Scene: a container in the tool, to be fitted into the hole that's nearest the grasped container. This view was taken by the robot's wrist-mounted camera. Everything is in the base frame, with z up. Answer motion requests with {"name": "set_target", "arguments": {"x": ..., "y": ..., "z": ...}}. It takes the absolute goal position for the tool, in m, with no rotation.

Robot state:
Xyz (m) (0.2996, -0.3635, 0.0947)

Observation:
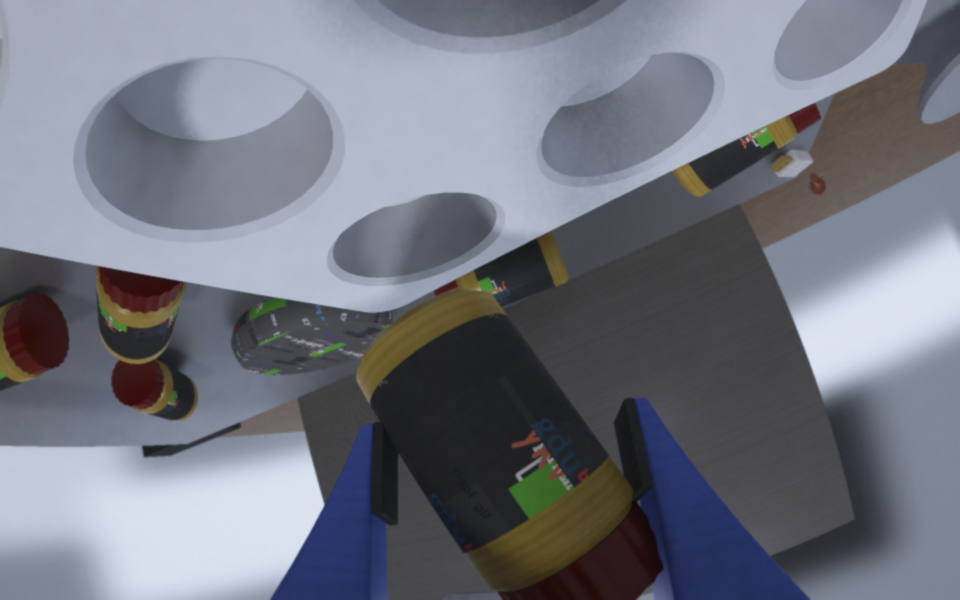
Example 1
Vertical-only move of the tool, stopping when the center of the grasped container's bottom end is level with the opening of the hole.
{"name": "set_target", "arguments": {"x": 0.2996, "y": -0.3635, "z": 0.0753}}

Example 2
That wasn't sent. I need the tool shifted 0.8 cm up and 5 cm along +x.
{"name": "set_target", "arguments": {"x": 0.3496, "y": -0.3635, "z": 0.1027}}
